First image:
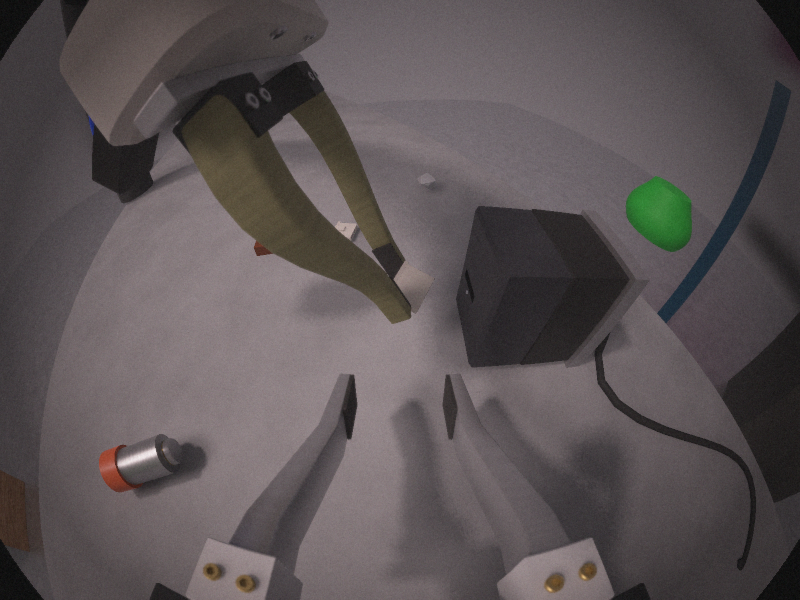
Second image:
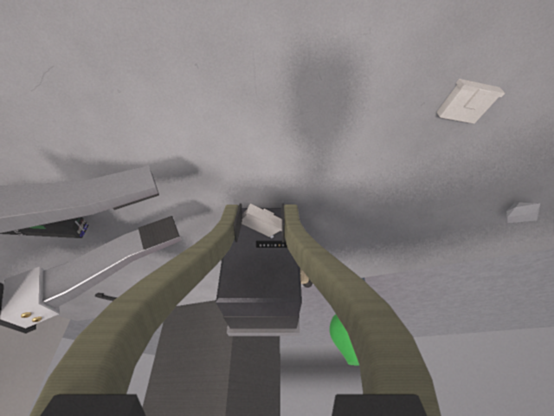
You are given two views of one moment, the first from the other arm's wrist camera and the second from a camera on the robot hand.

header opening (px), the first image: (469, 285)
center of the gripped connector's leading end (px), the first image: (425, 295)
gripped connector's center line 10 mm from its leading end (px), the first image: (407, 286)
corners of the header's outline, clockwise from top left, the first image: (466, 267), (474, 296), (472, 303), (464, 275)
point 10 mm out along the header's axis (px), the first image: (451, 285)
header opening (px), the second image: (271, 243)
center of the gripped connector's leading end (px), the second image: (255, 226)
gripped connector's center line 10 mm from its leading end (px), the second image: (262, 221)
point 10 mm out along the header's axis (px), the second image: (271, 236)
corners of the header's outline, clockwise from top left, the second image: (256, 240), (287, 240), (287, 247), (255, 247)
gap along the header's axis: 24 mm
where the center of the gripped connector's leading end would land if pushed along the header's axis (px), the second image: (258, 246)
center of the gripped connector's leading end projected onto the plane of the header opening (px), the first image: (473, 295)
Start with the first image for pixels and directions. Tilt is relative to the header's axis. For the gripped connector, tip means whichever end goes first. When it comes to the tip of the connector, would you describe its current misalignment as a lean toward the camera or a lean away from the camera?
Toward
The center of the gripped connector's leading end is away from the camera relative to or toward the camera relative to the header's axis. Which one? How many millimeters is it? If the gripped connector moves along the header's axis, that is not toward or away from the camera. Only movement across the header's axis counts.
7 mm toward
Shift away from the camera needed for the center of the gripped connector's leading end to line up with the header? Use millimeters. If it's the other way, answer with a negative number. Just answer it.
+7
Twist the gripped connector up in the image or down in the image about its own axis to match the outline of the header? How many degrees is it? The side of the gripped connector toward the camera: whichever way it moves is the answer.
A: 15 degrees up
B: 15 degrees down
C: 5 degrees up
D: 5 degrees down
A
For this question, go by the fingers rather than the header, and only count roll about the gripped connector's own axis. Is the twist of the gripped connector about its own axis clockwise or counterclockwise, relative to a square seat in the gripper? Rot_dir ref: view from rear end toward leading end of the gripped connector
clockwise
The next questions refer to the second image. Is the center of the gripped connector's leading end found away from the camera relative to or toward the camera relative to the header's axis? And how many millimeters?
1 mm toward
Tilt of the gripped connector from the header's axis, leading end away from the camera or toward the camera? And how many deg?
18 degrees away
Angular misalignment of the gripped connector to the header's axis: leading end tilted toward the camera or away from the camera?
away
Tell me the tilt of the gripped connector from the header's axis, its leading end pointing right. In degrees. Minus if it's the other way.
-24
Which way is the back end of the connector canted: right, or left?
It's canted right.
